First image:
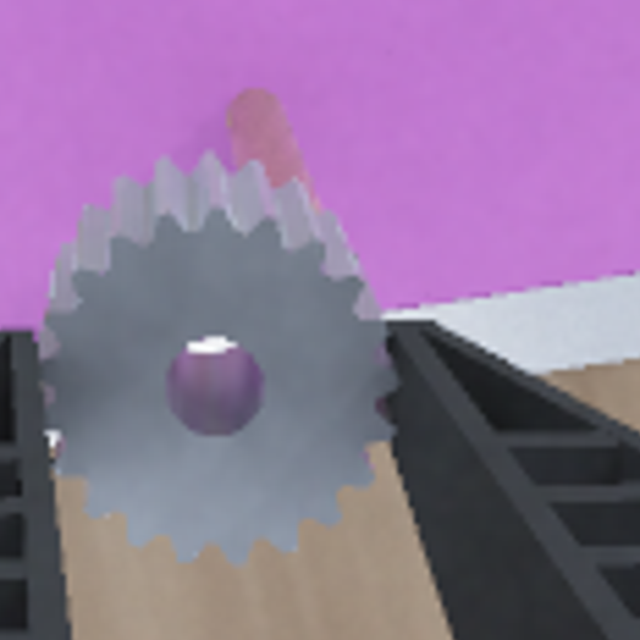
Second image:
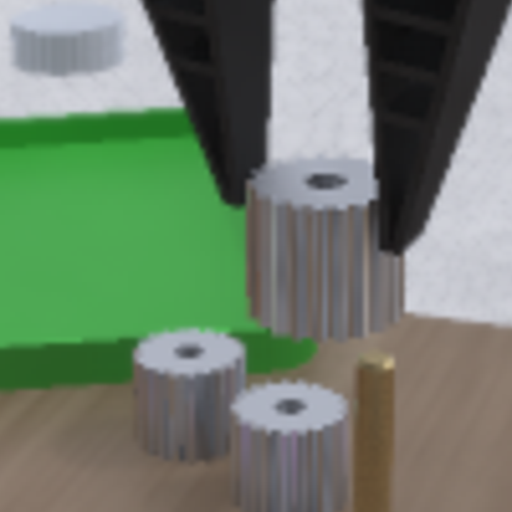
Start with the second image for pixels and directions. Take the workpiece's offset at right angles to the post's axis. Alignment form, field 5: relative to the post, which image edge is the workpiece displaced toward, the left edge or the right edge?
Left edge

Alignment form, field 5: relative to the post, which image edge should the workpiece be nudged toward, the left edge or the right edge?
Right edge

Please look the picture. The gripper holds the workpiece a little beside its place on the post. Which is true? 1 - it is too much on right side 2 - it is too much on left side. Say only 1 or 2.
2
